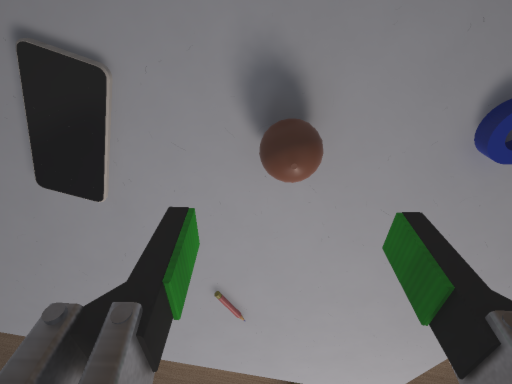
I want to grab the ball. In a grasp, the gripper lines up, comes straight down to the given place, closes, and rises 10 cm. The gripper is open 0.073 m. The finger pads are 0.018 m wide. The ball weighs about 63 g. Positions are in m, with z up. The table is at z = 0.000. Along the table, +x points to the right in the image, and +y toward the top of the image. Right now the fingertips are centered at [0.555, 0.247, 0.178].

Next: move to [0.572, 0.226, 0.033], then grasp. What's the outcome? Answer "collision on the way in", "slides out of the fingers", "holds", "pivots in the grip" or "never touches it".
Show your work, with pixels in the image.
Open fingertips: [251, 133] and [334, 135]
Their height above the table: 0.033 m
Way in: clear.
The fingers overlap it by 0.024 m from their tips.
Width at the pads: 0.054 m
Once gripped, the pads press on it about 20° from head-on.
Weight: about 63 g
Center of mass: [290, 151], 0.017 m horizontally from the middle of where it's gripped
The pads can hold that.
Answer: holds

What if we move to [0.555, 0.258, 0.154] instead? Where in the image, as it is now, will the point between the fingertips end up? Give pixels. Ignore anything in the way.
[289, 172]

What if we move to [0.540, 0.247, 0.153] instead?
[255, 191]
